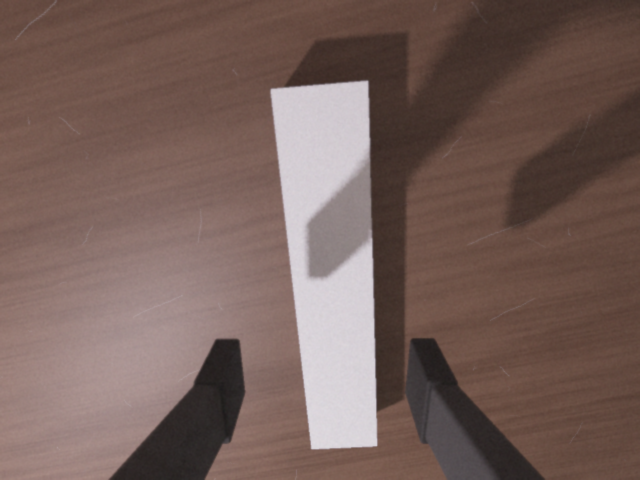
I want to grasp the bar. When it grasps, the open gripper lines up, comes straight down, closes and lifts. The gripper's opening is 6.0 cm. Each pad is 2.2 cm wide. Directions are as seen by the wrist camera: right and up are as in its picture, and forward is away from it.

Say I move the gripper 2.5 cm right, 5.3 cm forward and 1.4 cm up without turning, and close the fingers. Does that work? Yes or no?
No

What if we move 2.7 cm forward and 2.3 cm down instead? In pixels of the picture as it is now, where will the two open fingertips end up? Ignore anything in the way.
[257, 395] and [391, 395]

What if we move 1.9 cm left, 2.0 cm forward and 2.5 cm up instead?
[210, 290] and [350, 289]
